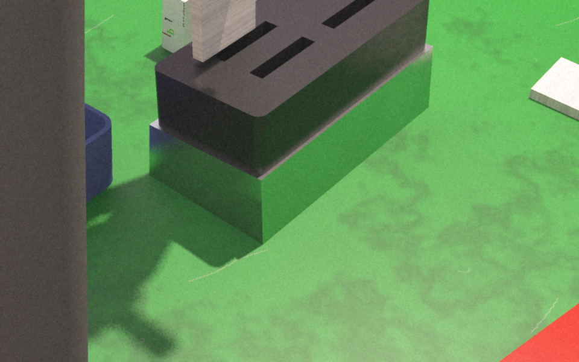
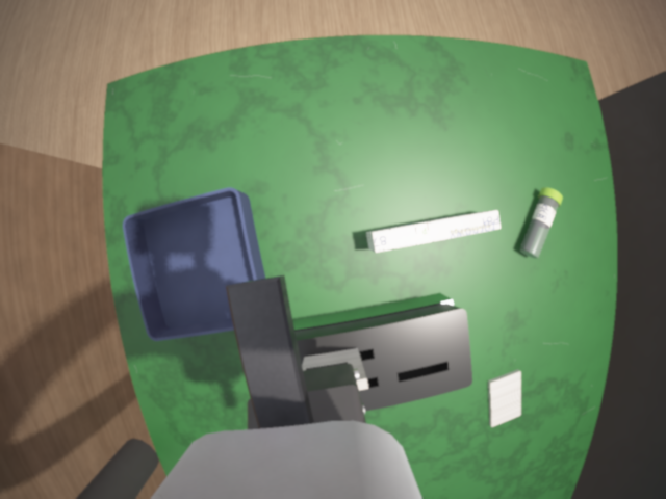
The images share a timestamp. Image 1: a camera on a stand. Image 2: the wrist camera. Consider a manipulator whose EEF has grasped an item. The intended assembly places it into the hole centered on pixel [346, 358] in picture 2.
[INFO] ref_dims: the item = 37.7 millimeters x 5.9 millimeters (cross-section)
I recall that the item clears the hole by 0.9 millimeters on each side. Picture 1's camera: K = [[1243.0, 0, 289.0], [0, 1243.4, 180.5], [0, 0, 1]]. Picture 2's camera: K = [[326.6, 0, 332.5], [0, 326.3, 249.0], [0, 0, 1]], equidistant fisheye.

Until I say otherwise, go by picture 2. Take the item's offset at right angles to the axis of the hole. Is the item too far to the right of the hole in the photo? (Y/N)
N

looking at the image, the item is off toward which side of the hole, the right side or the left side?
the left side

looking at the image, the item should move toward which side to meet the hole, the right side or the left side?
the right side

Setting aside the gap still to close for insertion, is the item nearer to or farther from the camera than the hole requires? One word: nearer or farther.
nearer
